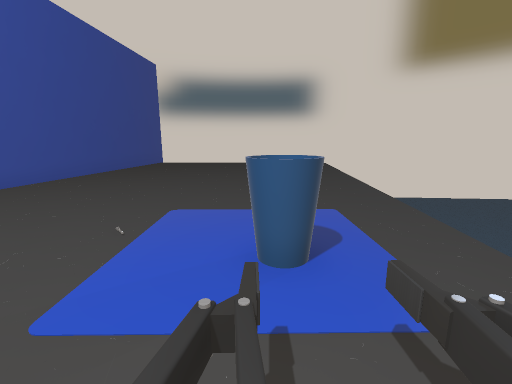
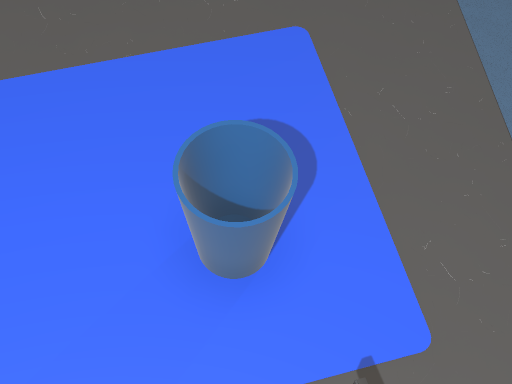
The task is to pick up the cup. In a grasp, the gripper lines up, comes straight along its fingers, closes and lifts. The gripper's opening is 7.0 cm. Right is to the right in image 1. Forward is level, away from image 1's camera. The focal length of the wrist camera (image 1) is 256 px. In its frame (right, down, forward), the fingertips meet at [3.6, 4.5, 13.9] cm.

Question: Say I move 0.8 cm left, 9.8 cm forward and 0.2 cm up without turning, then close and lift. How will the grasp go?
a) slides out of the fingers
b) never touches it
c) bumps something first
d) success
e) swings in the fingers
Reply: b

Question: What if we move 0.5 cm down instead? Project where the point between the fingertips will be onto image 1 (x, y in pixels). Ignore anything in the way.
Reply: [321, 283]

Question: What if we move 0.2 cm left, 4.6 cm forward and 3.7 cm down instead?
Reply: [301, 288]

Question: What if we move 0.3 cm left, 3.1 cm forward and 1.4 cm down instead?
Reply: [305, 271]

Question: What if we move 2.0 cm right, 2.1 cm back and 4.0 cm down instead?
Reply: [370, 371]

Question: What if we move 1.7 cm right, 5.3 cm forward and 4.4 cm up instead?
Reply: [330, 180]

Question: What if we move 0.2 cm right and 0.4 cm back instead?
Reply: [328, 278]

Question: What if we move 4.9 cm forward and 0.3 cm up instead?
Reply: [305, 237]
